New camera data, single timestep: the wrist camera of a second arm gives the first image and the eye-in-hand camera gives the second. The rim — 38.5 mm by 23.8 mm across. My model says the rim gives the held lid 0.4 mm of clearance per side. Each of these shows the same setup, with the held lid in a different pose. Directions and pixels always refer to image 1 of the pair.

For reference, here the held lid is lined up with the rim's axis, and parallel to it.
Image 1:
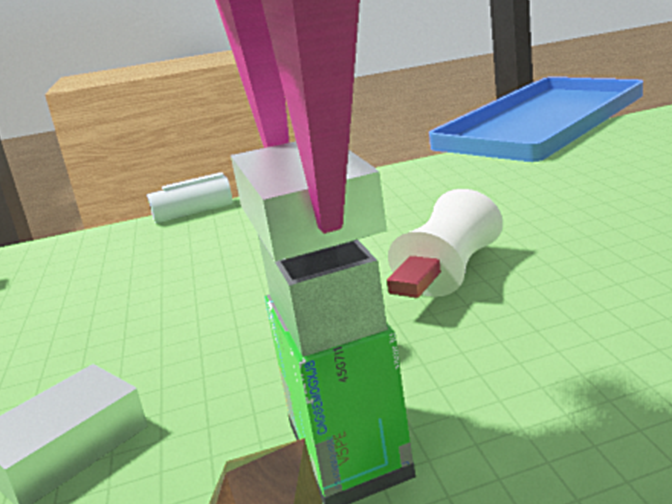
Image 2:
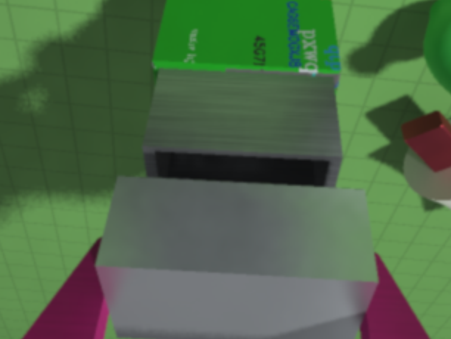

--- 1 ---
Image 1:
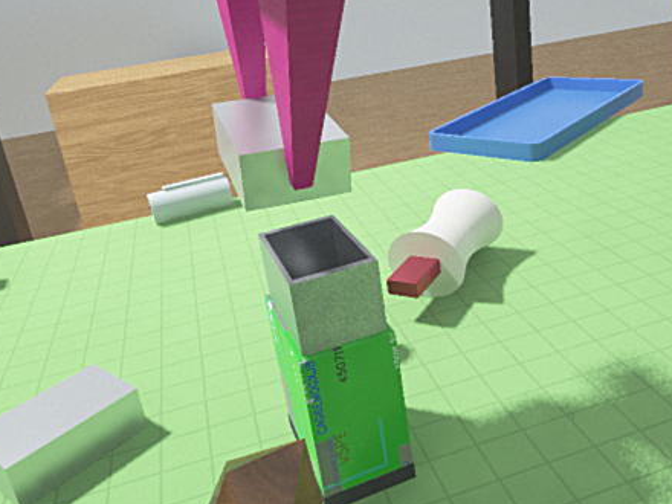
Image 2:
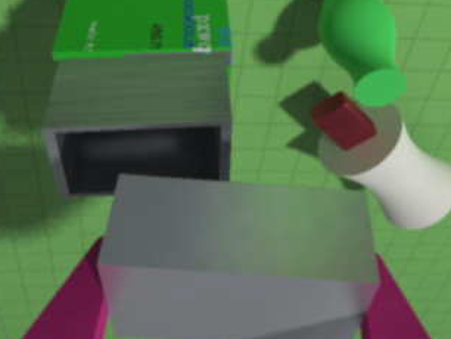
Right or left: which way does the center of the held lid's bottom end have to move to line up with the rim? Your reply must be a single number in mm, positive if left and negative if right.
-5.4
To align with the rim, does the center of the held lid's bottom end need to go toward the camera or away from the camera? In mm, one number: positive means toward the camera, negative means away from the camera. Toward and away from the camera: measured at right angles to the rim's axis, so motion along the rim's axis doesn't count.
18.8
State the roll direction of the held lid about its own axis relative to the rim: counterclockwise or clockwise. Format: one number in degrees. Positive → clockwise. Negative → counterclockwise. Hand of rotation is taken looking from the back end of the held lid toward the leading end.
1
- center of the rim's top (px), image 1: (313, 245)
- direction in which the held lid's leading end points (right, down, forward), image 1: [0.02, 0.90, 0.44]

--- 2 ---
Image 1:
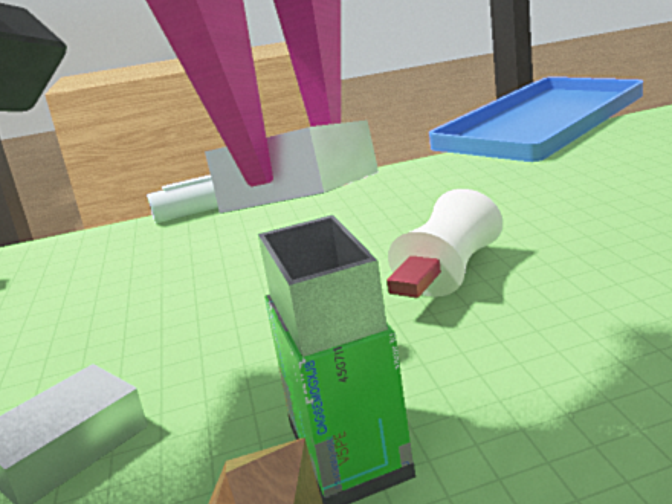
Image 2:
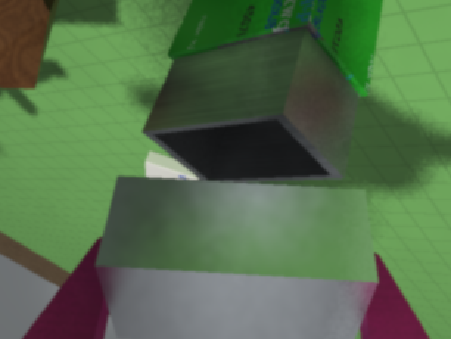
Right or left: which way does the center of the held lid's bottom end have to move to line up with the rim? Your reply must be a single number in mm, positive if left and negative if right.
0.6
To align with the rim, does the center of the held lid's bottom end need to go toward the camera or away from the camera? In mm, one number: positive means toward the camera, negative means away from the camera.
4.4
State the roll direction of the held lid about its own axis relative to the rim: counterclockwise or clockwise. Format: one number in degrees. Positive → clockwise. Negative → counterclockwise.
36
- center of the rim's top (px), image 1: (313, 245)
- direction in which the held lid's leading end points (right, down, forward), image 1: [0.21, 0.97, 0.08]

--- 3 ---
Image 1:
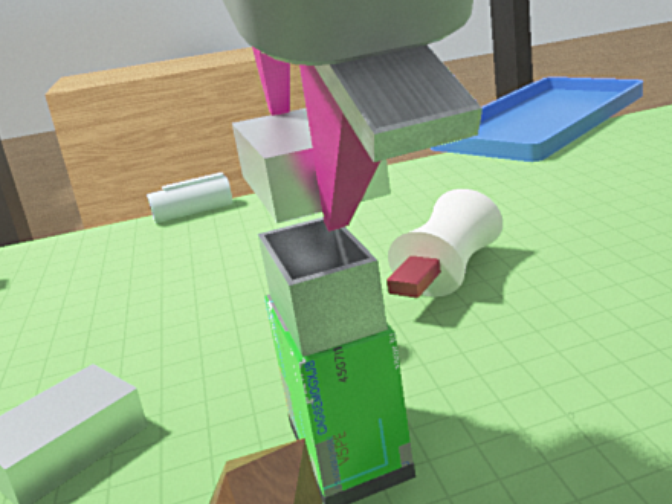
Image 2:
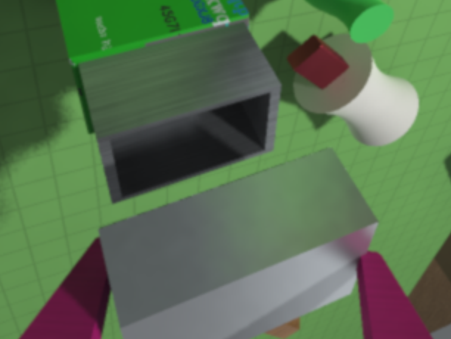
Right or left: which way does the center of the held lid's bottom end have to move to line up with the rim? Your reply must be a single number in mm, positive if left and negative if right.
2.2
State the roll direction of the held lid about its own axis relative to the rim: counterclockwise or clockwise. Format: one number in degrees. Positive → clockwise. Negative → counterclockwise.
0
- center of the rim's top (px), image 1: (313, 245)
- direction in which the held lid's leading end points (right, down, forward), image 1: [0.12, 0.94, 0.33]

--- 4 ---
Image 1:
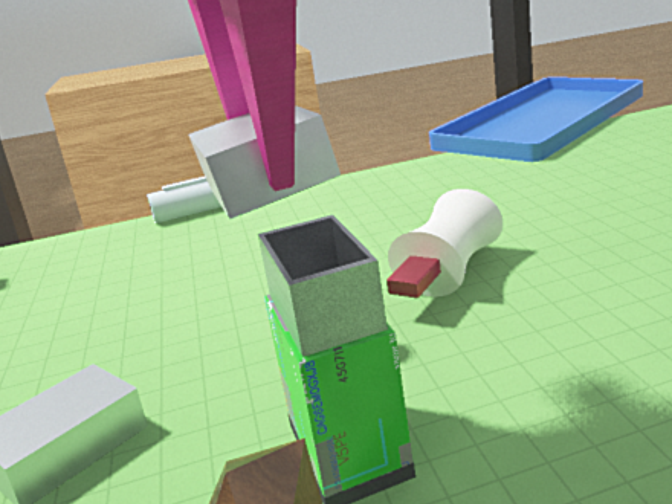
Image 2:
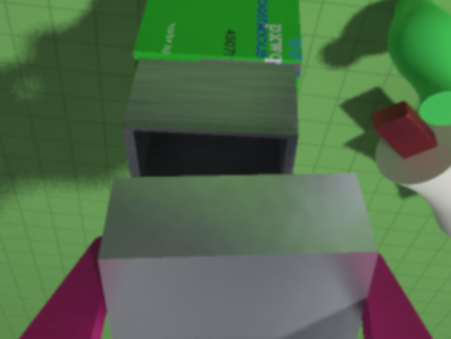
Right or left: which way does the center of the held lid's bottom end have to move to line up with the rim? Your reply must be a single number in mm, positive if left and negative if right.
-8.6
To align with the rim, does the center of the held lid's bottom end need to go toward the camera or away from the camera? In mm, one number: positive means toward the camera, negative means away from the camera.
4.8
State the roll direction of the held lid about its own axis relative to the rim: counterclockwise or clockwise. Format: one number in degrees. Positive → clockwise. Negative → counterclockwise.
0
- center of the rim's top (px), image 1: (313, 245)
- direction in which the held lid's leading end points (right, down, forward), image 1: [0.28, 0.91, 0.30]

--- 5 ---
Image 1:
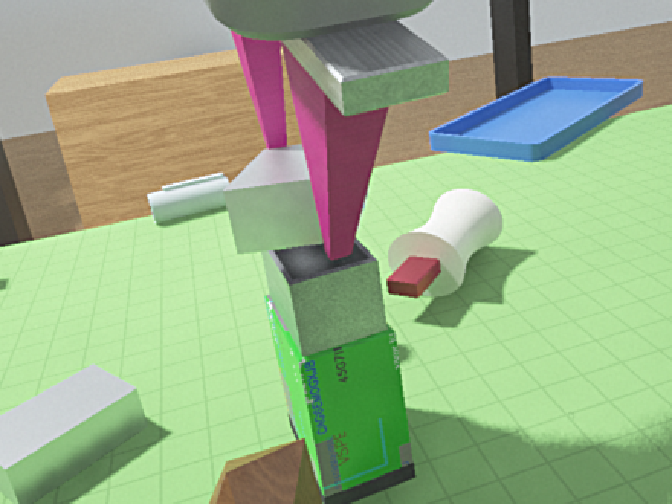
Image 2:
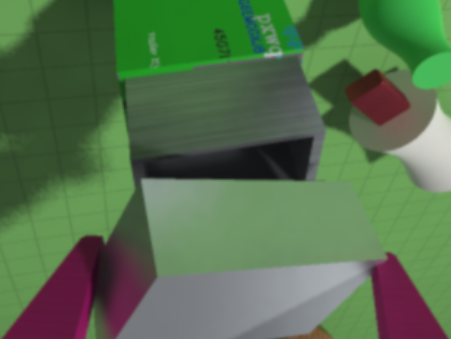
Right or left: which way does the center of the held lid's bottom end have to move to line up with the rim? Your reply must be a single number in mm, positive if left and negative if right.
0.6
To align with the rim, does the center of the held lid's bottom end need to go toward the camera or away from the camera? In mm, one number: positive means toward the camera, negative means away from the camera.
-3.0
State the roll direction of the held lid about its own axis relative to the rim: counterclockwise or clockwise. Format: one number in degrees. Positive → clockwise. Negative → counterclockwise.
24
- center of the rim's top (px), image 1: (313, 245)
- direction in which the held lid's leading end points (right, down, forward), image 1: [0.15, 0.95, 0.27]
